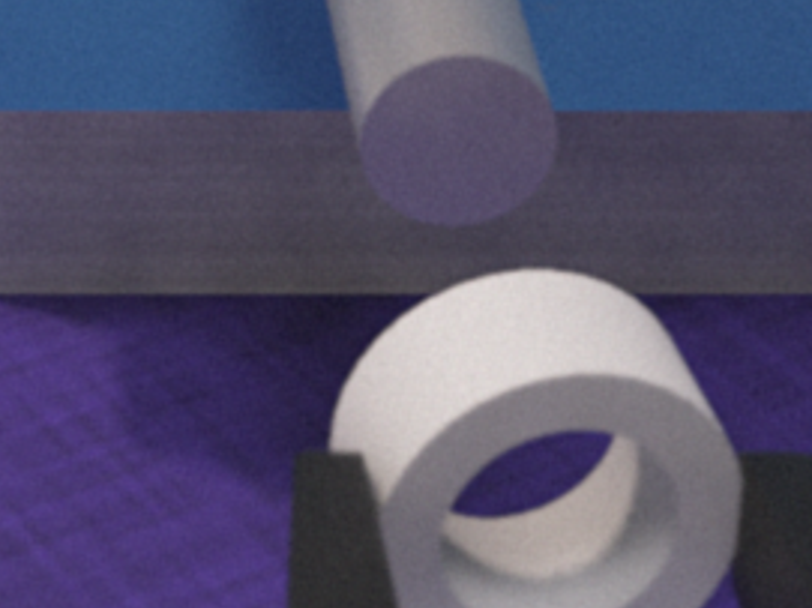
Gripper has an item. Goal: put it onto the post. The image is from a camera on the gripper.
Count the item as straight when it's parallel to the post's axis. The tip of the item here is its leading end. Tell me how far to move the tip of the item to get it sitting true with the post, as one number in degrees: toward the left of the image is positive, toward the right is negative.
-7.6°
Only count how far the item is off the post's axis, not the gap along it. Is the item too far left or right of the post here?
left
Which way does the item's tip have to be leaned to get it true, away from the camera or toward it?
Away
